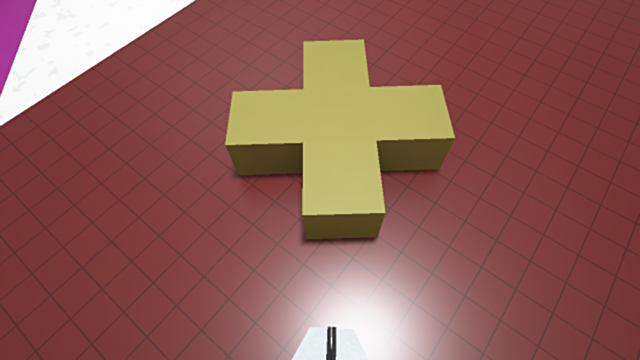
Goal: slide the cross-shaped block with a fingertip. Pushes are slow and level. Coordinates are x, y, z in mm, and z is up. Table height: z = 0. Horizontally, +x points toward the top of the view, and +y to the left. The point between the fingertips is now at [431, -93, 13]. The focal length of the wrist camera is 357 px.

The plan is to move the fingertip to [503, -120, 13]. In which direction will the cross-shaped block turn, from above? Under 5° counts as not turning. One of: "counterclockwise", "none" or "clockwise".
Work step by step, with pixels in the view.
The push goes from [331, 349] to [401, 136].
In the view, it goes mostly up.
The center of mass is at [337, 130].
The push's line passes right of the center of mass.
Pushing up, right of the center of mass, turns it counterclockwise.
Answer: counterclockwise

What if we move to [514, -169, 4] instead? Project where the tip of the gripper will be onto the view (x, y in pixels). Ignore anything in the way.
[515, 128]
